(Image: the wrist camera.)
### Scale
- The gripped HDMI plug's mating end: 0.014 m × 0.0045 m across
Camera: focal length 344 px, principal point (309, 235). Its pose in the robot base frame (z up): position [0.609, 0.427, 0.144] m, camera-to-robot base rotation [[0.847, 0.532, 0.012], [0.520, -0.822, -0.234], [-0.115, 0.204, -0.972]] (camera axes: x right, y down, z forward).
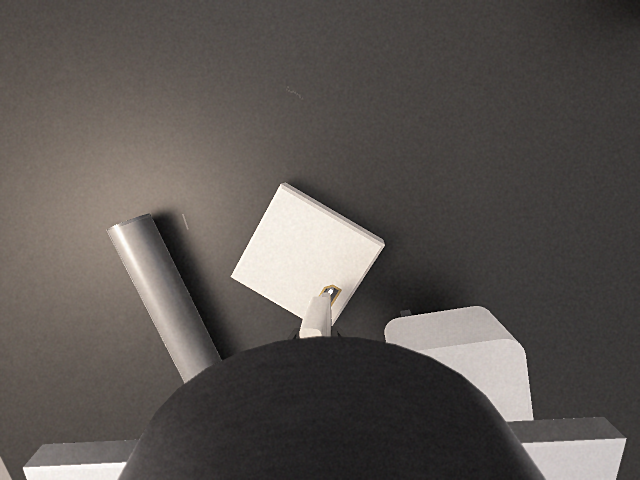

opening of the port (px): (324, 301)
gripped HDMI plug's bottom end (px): (325, 308)
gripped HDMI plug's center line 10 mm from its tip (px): (321, 322)
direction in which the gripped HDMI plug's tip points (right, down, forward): [0.19, -0.33, 0.92]
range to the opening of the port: 14.4 cm
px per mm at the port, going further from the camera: 2.3
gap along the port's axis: 8 mm
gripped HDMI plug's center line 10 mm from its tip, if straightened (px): (323, 319)
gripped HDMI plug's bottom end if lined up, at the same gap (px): (323, 309)
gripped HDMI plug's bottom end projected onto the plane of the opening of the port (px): (326, 300)
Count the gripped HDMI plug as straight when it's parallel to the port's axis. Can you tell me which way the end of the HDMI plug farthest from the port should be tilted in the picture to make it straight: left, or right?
Right
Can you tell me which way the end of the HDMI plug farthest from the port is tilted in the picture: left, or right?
Left
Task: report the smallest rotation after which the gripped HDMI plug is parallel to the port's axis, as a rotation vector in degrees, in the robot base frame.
[-9, 0, 0]
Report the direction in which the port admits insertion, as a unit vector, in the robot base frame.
[0.00, 0.00, -1.00]
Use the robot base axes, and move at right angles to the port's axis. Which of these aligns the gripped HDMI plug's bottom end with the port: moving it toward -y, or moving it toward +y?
-y
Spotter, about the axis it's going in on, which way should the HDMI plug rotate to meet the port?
Clockwise
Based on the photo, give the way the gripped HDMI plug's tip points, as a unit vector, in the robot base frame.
[0.00, 0.16, -0.99]
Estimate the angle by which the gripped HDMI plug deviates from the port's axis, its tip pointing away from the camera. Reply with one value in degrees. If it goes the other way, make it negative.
-8
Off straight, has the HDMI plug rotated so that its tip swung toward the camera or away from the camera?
Toward the camera
